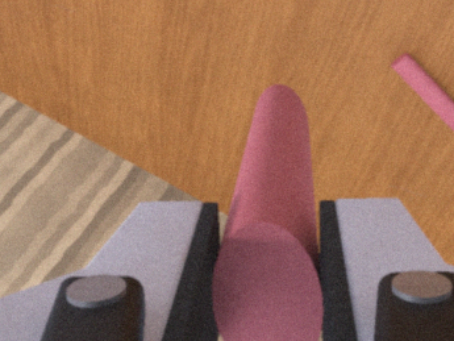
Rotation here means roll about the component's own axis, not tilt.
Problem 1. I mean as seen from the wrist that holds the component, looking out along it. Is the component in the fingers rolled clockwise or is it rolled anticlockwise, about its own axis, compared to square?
anticlockwise

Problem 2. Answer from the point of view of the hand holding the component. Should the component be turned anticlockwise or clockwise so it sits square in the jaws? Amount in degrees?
5 deg clockwise
